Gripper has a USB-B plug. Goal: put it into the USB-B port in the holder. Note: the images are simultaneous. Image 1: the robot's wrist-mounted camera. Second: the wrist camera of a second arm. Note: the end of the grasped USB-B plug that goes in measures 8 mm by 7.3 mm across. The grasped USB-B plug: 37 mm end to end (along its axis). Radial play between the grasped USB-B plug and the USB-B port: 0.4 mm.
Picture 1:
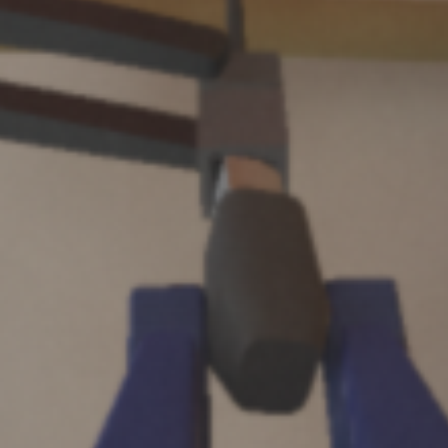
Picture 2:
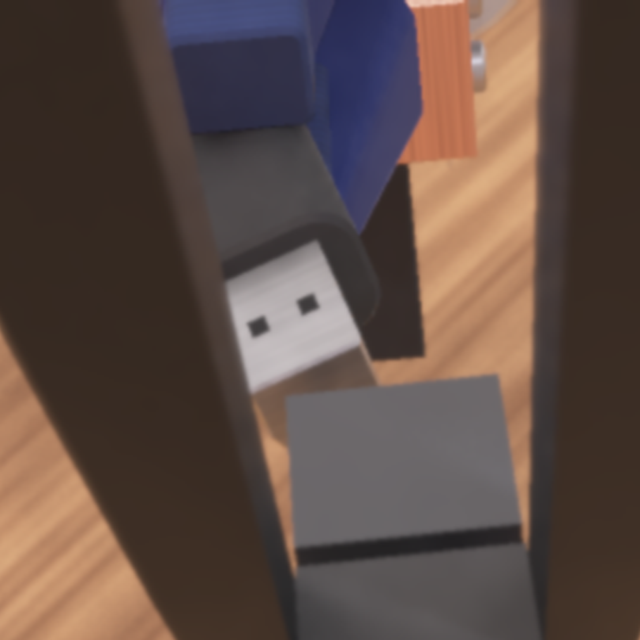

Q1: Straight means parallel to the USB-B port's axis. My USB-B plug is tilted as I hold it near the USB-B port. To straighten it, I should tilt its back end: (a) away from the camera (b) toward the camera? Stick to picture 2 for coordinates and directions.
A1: b
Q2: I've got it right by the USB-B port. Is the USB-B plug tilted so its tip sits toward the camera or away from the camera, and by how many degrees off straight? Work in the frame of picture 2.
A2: Tip toward the camera, 3°
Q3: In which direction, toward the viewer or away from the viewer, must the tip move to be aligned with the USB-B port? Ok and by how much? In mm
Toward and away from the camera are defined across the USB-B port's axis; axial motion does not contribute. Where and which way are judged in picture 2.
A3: 0.2 mm toward
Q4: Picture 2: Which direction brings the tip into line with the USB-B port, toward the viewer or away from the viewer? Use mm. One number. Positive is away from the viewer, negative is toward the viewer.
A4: -0.2
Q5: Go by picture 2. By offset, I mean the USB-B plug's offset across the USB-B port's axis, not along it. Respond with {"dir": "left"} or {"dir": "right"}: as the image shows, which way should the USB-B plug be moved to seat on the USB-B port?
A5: {"dir": "right"}
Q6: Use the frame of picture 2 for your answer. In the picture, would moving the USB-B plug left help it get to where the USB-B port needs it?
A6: No
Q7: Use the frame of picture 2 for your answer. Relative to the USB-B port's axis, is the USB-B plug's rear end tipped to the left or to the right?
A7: Left
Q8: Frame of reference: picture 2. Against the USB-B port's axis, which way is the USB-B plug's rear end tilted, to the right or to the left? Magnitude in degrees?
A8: 12° left
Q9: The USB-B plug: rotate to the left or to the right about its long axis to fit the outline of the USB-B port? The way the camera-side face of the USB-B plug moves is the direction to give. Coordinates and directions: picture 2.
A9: Right
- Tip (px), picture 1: (246, 186)
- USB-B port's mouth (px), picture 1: (244, 183)
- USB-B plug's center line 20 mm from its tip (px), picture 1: (260, 276)
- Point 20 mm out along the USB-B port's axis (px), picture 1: (250, 292)
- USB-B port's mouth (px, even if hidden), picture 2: (399, 458)
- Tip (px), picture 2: (323, 406)
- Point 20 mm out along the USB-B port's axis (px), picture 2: (379, 262)
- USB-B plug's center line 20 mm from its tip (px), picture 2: (255, 239)
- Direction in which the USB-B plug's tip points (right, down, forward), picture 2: [0.27, 0.66, -0.71]
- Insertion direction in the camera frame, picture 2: [0.07, 0.72, -0.69]
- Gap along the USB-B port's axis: 5.8 mm
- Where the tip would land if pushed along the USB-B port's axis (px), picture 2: (327, 467)
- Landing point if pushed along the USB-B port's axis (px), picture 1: (244, 157)
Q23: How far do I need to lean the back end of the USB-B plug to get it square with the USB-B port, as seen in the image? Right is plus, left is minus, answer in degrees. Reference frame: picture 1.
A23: -3°
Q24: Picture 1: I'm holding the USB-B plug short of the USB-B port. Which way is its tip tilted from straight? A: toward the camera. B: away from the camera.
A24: B
